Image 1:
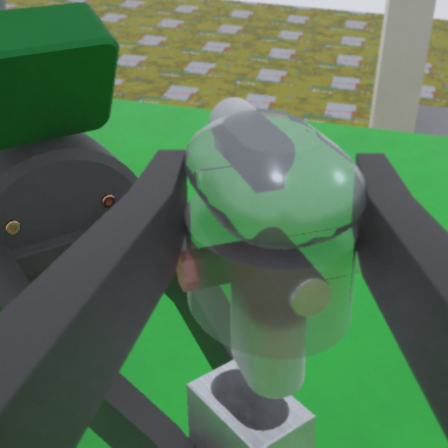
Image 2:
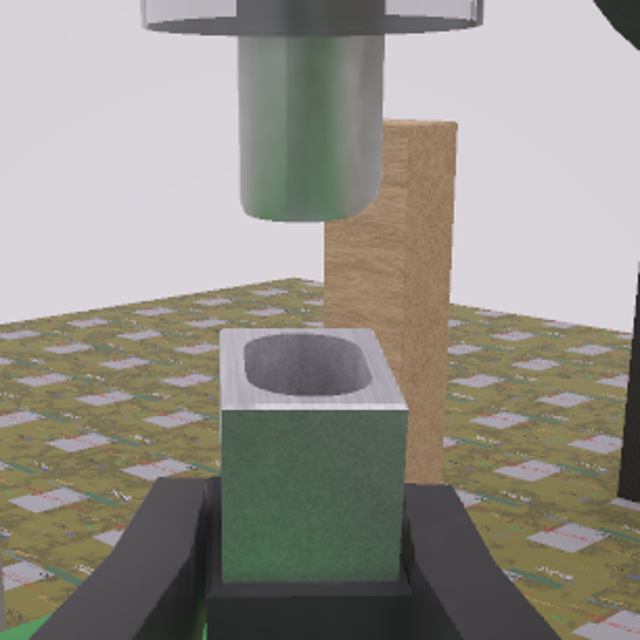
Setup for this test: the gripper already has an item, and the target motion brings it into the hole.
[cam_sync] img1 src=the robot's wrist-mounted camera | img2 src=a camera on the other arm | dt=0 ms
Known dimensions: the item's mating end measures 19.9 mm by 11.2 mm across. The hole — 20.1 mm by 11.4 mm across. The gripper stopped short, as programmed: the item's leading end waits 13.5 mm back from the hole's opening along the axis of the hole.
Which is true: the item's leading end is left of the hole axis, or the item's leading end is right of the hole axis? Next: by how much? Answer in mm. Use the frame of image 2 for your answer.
0 mm
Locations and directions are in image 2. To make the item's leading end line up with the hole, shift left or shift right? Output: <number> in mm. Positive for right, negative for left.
0
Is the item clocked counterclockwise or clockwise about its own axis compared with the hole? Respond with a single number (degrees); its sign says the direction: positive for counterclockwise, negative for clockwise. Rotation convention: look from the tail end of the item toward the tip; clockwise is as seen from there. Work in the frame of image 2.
-18
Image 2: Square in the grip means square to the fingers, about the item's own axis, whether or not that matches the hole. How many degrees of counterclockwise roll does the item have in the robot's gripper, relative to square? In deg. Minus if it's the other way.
23
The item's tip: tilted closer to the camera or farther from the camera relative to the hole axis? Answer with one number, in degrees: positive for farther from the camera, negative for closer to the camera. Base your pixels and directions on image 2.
1
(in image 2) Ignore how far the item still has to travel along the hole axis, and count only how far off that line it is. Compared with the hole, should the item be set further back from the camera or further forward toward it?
Further forward
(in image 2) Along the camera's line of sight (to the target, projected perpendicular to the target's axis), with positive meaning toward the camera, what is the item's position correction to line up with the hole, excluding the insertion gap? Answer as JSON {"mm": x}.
{"mm": 7}
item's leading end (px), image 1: [266, 366]
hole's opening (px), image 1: [249, 398]
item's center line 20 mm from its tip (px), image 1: [268, 278]
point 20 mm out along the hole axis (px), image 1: [248, 320]
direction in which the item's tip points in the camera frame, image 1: [0.00, 0.92, 0.39]
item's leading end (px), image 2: [313, 202]
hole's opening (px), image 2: [305, 362]
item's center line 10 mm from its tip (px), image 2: [313, 91]
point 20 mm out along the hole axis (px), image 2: [311, 141]
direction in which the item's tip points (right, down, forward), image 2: [0.00, 0.91, 0.41]
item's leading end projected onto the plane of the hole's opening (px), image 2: [309, 342]
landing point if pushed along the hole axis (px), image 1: [266, 418]
